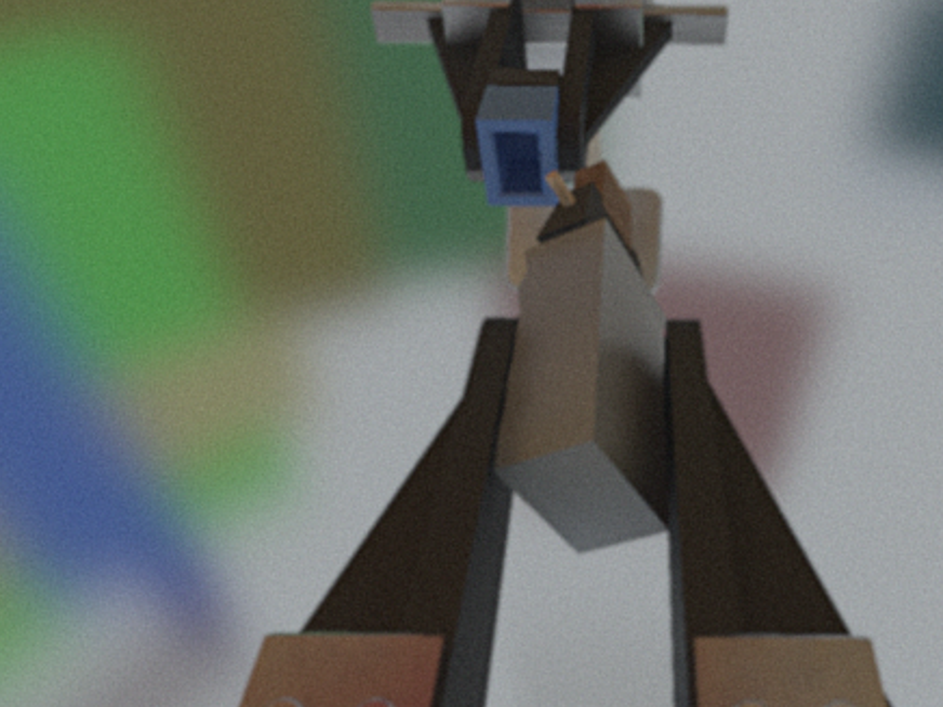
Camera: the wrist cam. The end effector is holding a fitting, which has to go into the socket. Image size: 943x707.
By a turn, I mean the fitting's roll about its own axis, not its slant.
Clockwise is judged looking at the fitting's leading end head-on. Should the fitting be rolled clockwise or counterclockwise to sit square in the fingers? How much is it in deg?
Counterclockwise, 26 degrees
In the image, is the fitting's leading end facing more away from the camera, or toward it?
Away
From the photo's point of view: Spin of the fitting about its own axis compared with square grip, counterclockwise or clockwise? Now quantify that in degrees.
Counterclockwise, 26 degrees
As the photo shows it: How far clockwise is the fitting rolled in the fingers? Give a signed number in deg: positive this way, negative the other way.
-26
